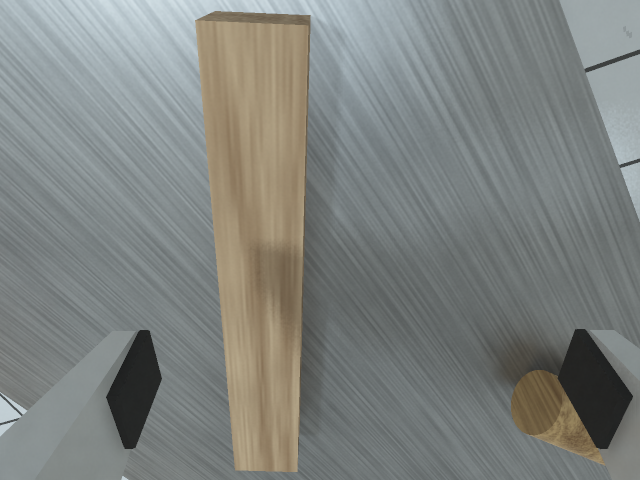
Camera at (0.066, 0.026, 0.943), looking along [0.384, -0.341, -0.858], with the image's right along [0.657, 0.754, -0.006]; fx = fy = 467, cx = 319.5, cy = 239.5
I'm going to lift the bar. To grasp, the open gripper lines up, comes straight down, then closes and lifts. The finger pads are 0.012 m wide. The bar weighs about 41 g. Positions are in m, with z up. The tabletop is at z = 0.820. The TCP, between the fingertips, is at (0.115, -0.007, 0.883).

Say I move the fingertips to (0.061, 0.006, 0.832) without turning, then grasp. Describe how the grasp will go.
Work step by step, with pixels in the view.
Open fingertips: (67, 13) and (400, 10)
Their height above the table: 0.012 m
Way in: clear.
The fingers overlap it by 0.008 m from their tips.
Width at the pads: 0.022 m
Once gripped, the pads press on it head-on.
Weight: about 41 g
Center of mass: (264, 290), 0.073 m horizontally from the middle of where it's gripped
The pads can hold that.
Answer: It's held firmly, and lifts cleanly.
